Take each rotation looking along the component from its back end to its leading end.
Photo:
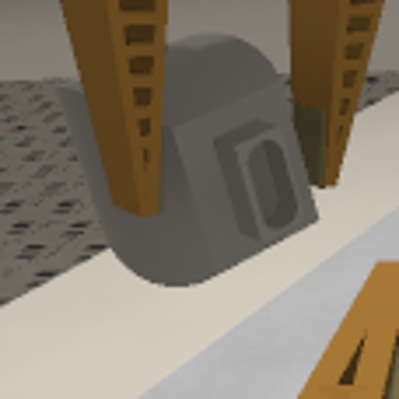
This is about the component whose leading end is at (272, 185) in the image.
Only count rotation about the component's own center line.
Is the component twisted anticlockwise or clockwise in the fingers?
Clockwise
